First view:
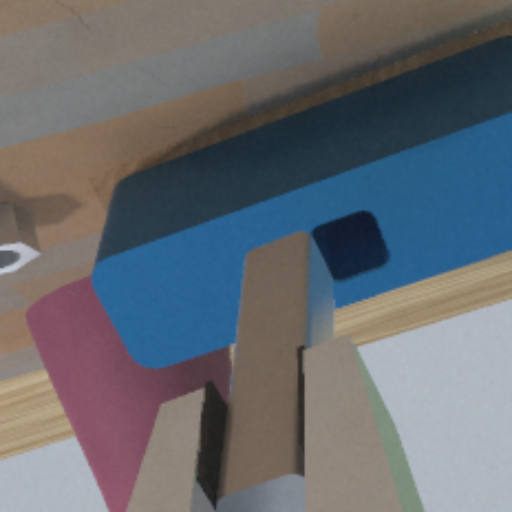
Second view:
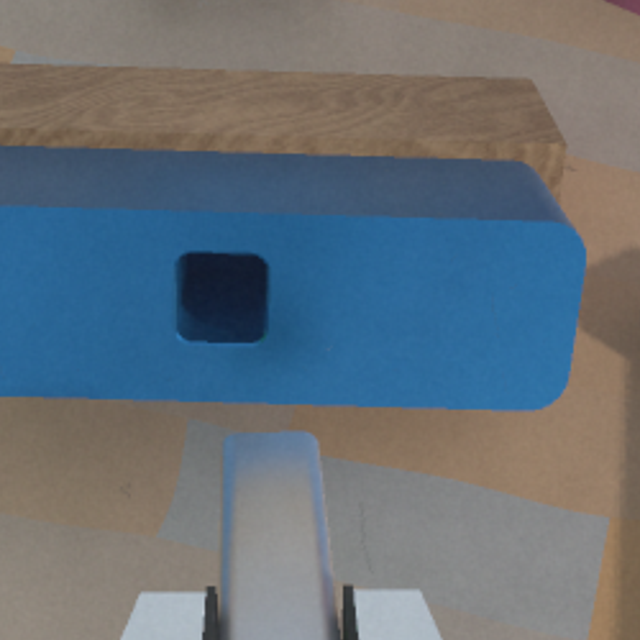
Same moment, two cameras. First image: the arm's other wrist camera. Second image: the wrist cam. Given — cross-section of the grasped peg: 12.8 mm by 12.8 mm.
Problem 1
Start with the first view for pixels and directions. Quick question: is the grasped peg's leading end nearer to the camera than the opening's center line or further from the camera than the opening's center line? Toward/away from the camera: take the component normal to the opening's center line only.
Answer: nearer
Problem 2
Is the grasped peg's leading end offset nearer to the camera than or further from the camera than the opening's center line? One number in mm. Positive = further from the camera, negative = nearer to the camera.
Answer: -12
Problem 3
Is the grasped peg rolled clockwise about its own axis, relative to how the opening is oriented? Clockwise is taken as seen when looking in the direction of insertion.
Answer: no
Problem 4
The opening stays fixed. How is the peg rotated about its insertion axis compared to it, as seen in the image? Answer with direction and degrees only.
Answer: counterclockwise 3 degrees
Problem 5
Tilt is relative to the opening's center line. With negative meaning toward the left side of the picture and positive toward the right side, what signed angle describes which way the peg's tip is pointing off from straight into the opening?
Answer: +2°
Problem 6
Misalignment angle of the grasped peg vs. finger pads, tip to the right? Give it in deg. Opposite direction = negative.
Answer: 1
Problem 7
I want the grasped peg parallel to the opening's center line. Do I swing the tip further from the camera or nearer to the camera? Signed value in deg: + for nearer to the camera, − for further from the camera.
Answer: 1
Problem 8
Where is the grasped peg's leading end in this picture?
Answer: (289, 271)
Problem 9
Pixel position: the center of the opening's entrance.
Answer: (350, 246)
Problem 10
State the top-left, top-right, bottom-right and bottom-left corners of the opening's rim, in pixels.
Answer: (308, 230), (370, 208), (392, 263), (331, 284)
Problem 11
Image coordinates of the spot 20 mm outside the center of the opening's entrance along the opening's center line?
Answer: (356, 299)
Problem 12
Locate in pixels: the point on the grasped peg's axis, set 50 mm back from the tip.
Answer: (280, 445)
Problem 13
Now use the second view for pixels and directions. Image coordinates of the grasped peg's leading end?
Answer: (270, 476)
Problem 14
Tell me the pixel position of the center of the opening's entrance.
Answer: (221, 299)
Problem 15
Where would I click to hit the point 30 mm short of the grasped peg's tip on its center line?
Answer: (275, 593)
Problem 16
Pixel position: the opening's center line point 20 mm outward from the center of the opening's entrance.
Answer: (216, 347)
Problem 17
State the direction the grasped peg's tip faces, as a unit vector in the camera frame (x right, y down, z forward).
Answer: [-0.01, -0.55, 0.84]
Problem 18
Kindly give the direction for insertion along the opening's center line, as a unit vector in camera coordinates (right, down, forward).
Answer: [0.01, -0.52, 0.85]
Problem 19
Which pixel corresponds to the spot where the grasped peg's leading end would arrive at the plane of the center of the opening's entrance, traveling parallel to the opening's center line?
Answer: (270, 397)
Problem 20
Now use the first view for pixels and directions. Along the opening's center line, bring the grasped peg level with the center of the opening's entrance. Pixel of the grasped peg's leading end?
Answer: (288, 197)
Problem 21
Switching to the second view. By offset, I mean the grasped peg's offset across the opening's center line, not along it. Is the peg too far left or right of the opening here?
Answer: right
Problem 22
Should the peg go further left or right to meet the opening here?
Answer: left
